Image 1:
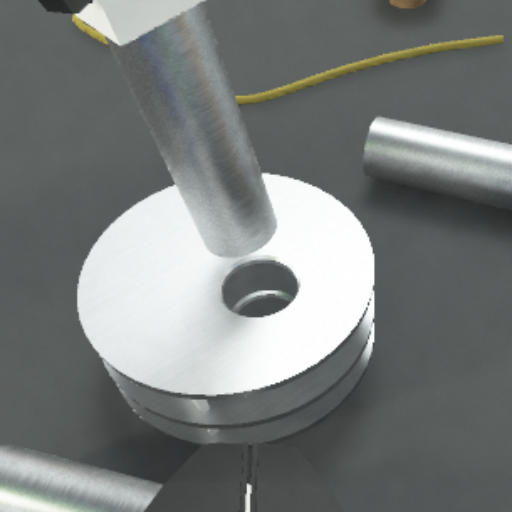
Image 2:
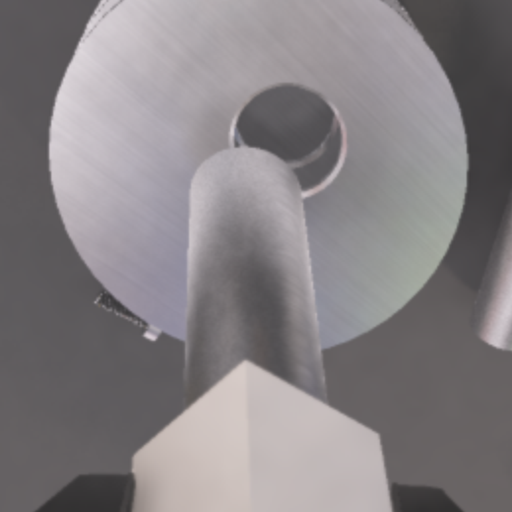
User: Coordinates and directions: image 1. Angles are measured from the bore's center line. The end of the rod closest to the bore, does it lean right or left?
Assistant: It leans right.
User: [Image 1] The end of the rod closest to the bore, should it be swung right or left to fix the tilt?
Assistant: It should be swung left.
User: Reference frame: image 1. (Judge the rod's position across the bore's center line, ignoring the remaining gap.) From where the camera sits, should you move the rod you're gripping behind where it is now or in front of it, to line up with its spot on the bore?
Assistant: In front
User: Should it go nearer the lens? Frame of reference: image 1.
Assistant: Yes
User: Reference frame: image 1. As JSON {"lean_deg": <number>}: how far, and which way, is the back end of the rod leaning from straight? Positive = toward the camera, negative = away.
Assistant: {"lean_deg": -3}
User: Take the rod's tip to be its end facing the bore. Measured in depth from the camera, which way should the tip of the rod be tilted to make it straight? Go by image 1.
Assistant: Away from the camera
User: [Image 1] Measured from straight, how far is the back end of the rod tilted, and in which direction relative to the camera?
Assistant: 3°, away from the camera
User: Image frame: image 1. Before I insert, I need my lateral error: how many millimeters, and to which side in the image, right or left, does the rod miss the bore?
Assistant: 2 mm, left
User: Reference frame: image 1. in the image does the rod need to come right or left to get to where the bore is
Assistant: right
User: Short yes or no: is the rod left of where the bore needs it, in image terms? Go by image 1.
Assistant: Yes
